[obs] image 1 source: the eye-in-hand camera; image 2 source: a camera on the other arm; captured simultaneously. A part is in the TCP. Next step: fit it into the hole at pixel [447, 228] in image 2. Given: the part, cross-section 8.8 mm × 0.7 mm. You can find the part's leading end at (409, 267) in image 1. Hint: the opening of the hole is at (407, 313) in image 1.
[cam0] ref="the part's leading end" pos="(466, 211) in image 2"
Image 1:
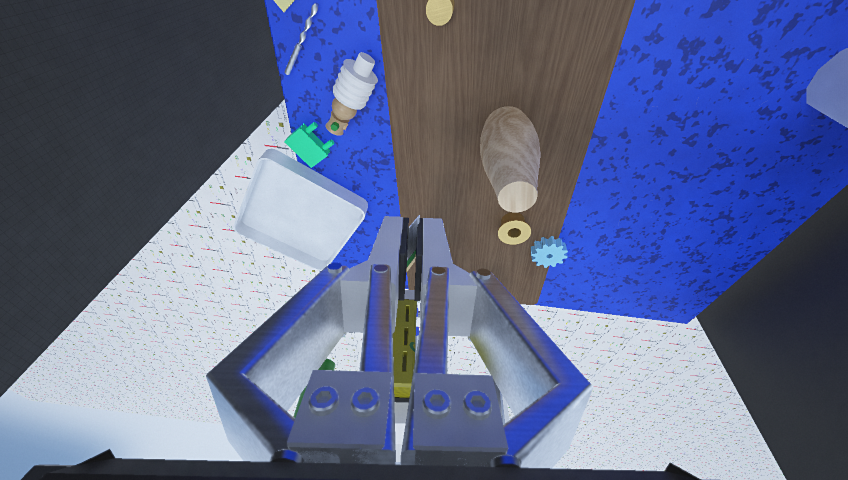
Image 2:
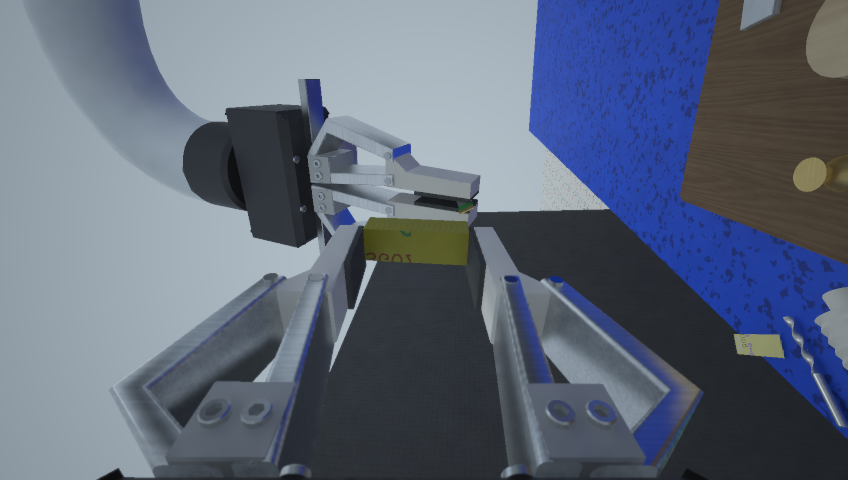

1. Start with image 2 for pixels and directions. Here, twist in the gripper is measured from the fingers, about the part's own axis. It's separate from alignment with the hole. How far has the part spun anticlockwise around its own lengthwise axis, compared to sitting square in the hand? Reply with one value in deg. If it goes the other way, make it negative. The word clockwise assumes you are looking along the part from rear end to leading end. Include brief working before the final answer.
Across its leading end, its midline runs from (459, 214) to (473, 207)
Square in the fingers, that would run from (458, 210) to (474, 211)
So it's rolled about 28° clockwise
So: -28

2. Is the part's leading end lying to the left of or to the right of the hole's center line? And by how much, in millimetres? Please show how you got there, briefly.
Leading end at (466, 211), hole at (447, 228)
Gap along the axis ≈ 25.5 mm
Pushed straight in, it lands at (468, 229)
Its miss has a component of 21.6 px to the right
Scale that way ≈ 2.02 px/mm
Offset = 21.6 / 2.02 = 10.7 mm
So: 10.7 mm right

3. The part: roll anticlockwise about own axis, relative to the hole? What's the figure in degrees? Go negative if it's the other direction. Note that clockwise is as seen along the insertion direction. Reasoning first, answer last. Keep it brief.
Across its leading end, its midline runs from (459, 214) to (473, 207)
Matched to the hole, that would run from (458, 210) to (474, 211)
So it's rolled about 28° clockwise
So: -28

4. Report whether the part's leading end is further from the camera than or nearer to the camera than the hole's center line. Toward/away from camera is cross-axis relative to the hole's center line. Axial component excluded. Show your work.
Image 2: leading end at (466, 211), hole at (447, 228)
Image 1: leading end at (409, 267), hole at (407, 313)
Let g be the gap along the axis, d the offset away from image 2's camera, and s the offset to the right in image 2
s ≈ 10.7 mm
In image 2 it looks 10.2 mm out along the axis: 0.4 g - 0.91 d + 0.07 s = 10.2
In image 1 it looks 22.6 mm out along the axis: 0.53 g + 0.09 d + 0.84 s = 22.6
Solving: g = 25.5 mm, d = 0.8 mm
So: Further
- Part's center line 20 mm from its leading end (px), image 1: (412, 241)
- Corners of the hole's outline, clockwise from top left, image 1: (406, 305), (409, 305), (408, 321), (405, 321)
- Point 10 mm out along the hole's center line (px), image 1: (407, 302)
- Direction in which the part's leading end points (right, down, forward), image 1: [-0.10, 0.65, 0.76]
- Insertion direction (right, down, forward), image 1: [-0.06, 0.69, 0.72]
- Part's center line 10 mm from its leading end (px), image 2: (465, 204)
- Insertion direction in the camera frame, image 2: [-0.07, 0.44, -0.90]
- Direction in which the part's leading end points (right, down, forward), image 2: [-0.01, 0.47, -0.88]
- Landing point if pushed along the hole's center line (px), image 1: (408, 296)
